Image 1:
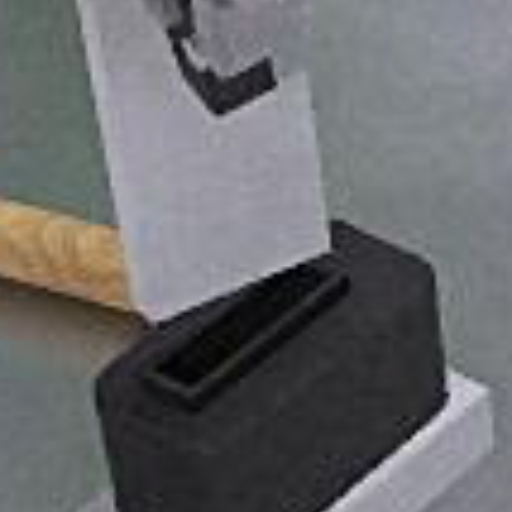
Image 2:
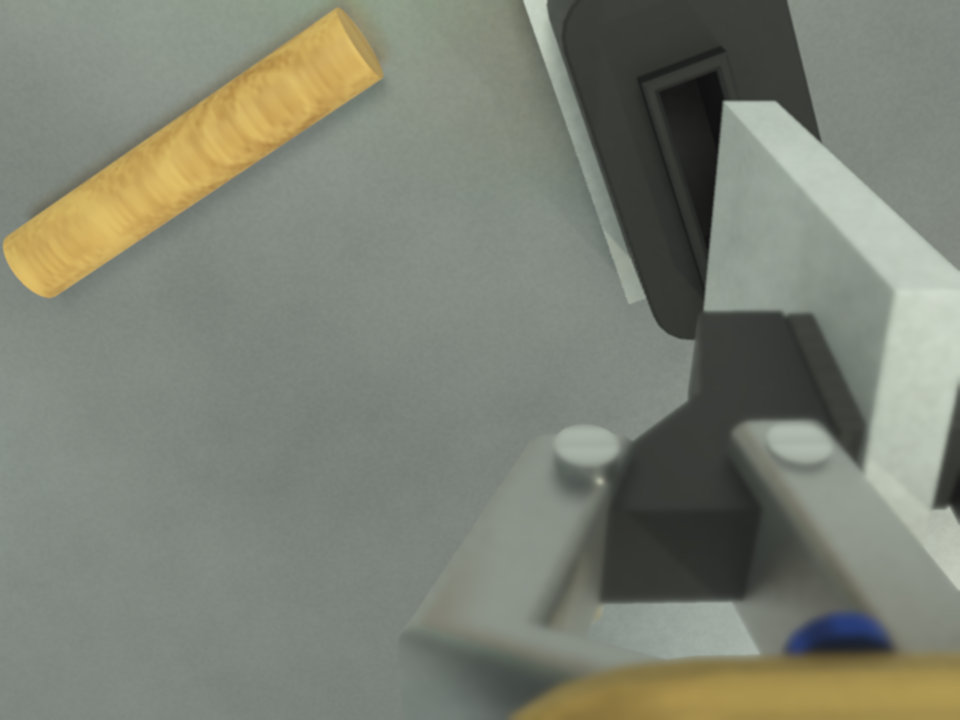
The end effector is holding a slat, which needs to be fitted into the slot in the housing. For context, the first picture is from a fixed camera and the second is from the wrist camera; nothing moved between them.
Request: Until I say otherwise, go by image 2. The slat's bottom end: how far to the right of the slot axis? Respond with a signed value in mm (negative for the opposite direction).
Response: 0.2
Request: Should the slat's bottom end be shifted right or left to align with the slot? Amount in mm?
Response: left, 0.2 mm
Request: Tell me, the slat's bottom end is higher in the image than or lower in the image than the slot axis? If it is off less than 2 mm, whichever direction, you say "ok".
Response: ok
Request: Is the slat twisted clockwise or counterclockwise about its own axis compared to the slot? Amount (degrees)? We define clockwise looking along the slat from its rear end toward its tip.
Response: clockwise, 21 deg
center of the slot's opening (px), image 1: (243, 319)
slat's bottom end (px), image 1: (233, 276)
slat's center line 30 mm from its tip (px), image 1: (207, 113)
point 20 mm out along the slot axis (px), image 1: (226, 214)
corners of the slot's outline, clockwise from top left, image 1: (152, 365), (293, 255), (331, 273), (190, 385)
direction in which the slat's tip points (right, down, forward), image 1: [-0.04, 0.78, 0.63]
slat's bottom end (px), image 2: (736, 217)
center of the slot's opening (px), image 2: (720, 191)
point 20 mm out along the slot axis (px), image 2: (758, 245)
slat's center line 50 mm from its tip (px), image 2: (873, 417)
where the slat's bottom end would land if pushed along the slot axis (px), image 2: (721, 195)
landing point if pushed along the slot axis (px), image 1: (240, 321)
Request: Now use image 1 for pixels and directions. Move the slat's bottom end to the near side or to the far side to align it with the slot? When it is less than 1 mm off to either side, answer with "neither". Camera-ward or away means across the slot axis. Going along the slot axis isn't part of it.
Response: neither
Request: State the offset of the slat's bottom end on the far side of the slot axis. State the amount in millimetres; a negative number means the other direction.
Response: -0.4
